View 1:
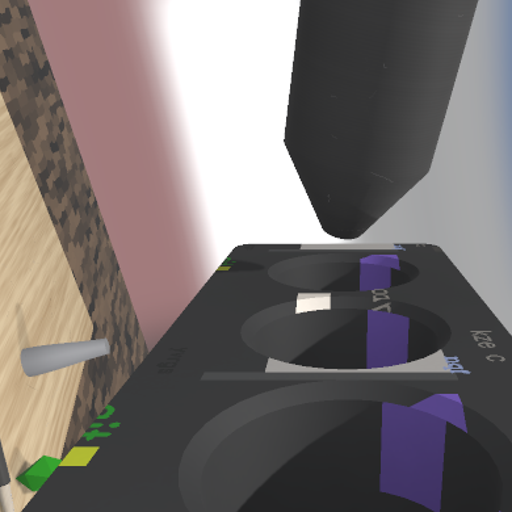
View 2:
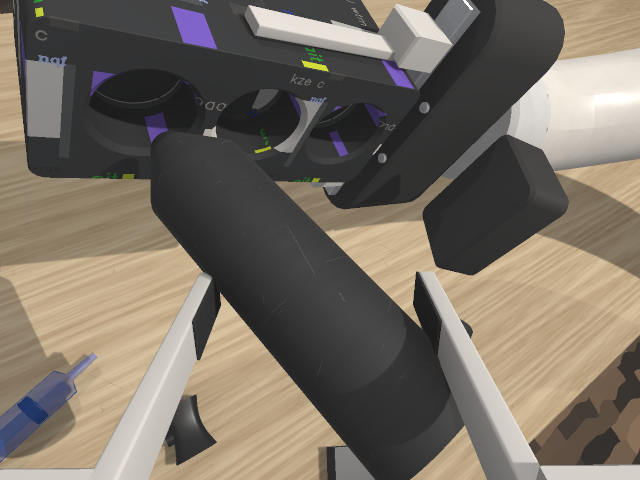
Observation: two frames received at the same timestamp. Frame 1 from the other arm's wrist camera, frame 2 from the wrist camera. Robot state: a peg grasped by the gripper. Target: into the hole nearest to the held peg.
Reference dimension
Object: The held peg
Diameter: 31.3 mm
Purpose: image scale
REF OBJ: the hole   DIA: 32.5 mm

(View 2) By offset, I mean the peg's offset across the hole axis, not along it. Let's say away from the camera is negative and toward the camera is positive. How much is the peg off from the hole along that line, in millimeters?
-1.6 mm
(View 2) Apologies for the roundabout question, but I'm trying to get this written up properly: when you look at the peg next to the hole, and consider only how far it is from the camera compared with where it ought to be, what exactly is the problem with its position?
It's too far from the camera
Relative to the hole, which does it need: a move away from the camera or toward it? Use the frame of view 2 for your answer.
toward
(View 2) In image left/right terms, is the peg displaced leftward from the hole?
No
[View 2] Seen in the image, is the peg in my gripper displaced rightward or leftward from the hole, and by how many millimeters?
Rightward, 2.9 mm
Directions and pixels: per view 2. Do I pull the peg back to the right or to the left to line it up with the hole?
left
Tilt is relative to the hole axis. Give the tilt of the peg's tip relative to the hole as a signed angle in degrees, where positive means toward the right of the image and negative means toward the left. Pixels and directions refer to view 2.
-21°
